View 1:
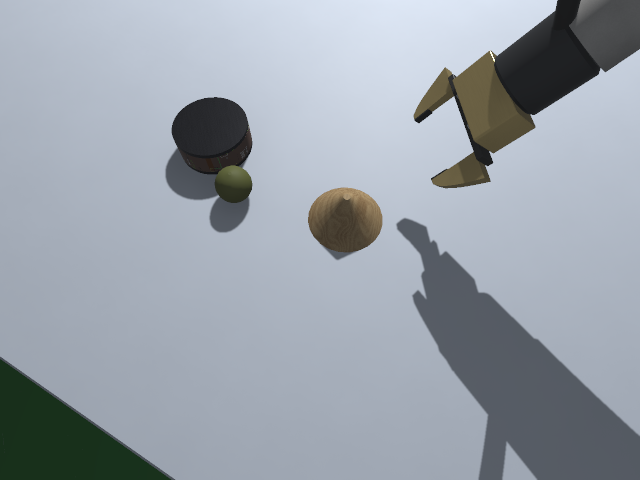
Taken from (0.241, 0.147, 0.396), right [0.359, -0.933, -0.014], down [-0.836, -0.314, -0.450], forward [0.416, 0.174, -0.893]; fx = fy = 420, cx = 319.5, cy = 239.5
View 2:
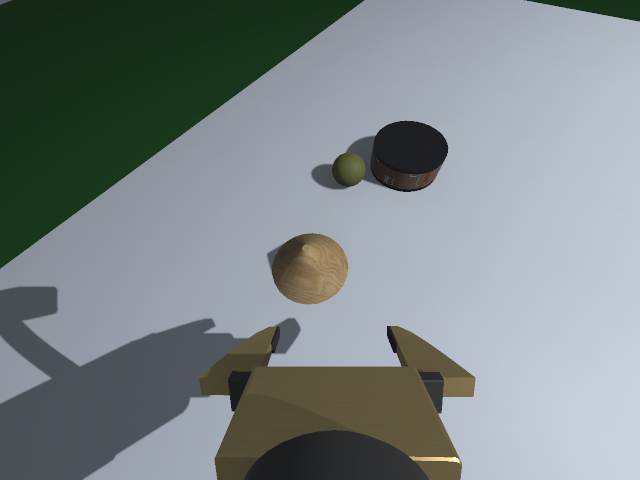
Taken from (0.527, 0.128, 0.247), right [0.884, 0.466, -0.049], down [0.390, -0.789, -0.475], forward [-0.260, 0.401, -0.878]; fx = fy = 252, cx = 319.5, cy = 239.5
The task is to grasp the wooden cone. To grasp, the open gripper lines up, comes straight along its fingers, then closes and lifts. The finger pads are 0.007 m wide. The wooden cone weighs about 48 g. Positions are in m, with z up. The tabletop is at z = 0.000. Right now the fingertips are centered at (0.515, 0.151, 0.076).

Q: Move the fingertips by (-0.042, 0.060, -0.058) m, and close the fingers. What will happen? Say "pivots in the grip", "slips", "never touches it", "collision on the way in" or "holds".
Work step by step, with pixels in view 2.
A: Open fingertips: (287, 262) and (357, 261)
Their height above the table: 0.018 m
Way in: a finger hits the wooden cone at (286, 267).
Answer: collision on the way in

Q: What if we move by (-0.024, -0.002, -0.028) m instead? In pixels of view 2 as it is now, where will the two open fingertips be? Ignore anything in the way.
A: (259, 324) and (348, 324)

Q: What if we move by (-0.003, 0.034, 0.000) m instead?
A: (302, 284) and (400, 283)

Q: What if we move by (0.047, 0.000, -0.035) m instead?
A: (343, 369) and (439, 369)

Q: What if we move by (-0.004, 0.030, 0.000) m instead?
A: (298, 288) and (397, 287)

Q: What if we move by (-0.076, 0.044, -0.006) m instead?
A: (231, 237) and (315, 235)

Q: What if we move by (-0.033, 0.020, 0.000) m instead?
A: (256, 282) and (352, 281)

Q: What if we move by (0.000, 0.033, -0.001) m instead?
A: (304, 287) and (403, 286)

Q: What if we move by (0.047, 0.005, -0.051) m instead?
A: (345, 364) and (435, 364)
